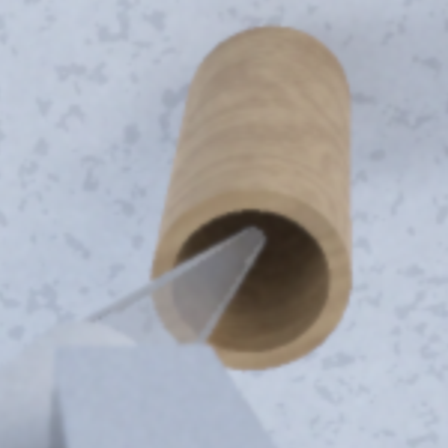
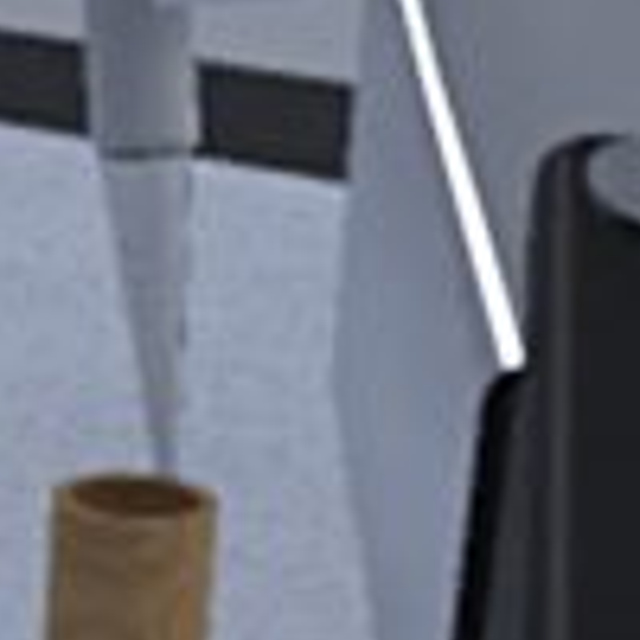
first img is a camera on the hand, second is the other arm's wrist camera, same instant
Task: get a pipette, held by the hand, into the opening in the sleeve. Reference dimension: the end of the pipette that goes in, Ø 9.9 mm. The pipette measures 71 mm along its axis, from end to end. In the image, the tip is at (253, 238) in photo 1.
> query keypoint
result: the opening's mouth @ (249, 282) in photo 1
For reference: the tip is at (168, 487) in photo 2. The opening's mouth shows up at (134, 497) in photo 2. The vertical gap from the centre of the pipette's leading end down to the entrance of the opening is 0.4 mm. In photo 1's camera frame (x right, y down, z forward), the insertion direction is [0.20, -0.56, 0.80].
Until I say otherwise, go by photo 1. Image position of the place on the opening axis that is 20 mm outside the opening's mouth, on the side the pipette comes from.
(238, 391)
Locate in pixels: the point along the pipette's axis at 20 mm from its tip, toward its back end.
(170, 318)
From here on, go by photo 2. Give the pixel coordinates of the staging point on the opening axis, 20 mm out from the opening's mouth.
(146, 311)
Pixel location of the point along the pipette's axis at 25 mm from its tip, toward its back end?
(152, 248)
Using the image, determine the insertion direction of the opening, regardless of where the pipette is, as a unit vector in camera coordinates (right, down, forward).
[-0.04, 0.97, 0.25]
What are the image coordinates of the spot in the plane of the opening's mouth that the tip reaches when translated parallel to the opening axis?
(167, 491)
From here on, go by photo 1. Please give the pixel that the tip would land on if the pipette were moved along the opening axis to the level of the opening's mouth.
(253, 236)
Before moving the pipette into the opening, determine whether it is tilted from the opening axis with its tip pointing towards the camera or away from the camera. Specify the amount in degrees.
4° away
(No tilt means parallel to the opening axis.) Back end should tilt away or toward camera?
away
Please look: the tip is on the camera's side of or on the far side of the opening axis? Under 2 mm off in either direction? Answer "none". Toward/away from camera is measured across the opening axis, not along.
camera's side
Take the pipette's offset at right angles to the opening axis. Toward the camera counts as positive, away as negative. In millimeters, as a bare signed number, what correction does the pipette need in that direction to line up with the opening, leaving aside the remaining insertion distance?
-4.4
